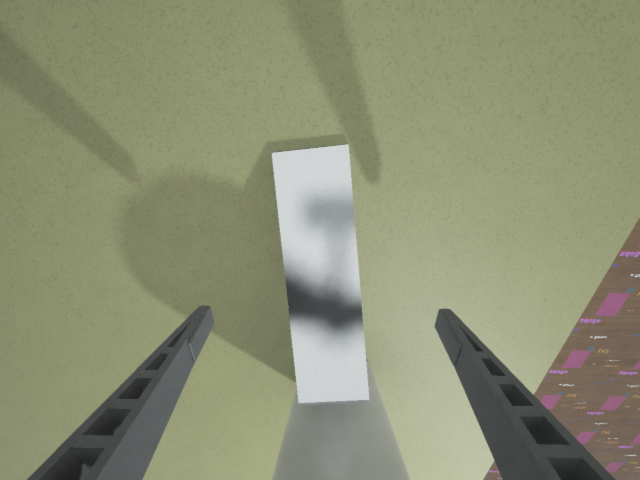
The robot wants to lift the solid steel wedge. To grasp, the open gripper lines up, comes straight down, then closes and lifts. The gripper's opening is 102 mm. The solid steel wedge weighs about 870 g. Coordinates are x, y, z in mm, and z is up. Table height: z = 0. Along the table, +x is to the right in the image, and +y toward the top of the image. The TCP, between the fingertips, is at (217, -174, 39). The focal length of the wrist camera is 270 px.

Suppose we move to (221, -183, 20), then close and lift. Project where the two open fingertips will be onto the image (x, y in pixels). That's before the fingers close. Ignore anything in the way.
(236, 302) and (427, 304)

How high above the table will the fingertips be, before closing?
20 mm

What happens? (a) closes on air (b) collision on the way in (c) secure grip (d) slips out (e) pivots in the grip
c

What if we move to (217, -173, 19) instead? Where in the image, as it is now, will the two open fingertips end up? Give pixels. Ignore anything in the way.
(226, 285) and (422, 287)

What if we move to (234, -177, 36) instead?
(252, 314) and (469, 317)
